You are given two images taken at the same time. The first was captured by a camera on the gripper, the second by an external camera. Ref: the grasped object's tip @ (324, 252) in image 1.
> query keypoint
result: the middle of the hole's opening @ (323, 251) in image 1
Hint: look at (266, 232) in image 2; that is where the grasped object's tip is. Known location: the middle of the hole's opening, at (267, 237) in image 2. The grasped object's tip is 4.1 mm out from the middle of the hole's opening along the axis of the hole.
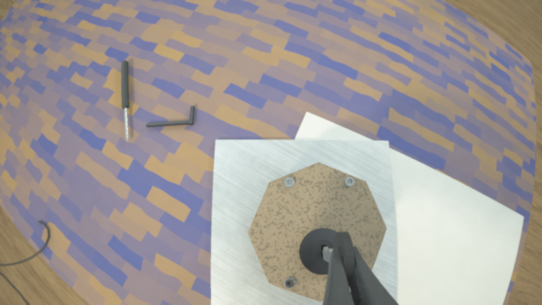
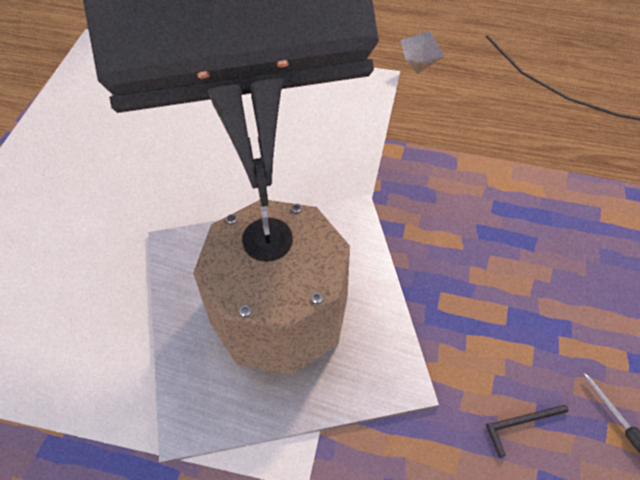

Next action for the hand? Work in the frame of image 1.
It's lined up and straight, so slide it straight in.
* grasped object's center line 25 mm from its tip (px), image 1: (334, 256)
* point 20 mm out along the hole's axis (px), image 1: (331, 254)
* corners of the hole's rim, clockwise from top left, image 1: (321, 244), (325, 244), (325, 258), (321, 258)
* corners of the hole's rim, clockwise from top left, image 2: (263, 232), (268, 231), (270, 243), (265, 244)
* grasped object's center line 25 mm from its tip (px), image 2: (263, 202)
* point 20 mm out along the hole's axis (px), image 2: (263, 214)
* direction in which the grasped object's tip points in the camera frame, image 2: [-0.01, 0.58, 0.81]
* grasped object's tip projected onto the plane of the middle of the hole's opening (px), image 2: (267, 237)
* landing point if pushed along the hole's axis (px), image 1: (323, 251)
